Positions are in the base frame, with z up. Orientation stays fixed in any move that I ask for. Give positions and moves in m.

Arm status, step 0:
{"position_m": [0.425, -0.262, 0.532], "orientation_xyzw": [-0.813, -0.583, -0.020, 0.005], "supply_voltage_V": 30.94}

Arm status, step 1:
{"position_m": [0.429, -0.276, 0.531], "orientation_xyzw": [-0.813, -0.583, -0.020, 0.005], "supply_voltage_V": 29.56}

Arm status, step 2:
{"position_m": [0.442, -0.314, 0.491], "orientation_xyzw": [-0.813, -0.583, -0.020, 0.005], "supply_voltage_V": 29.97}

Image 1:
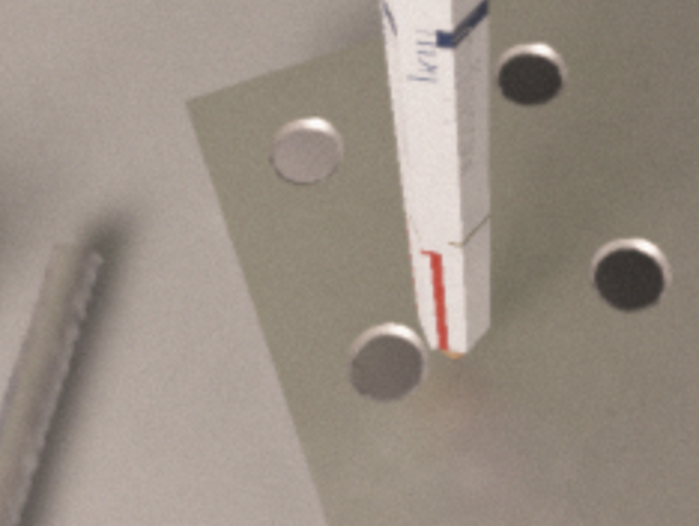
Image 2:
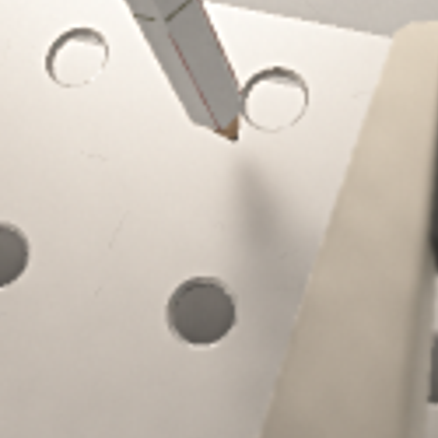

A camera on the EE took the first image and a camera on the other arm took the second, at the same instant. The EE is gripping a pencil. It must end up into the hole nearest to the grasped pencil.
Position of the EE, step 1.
[0.429, -0.276, 0.531]
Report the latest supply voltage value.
29.97 V
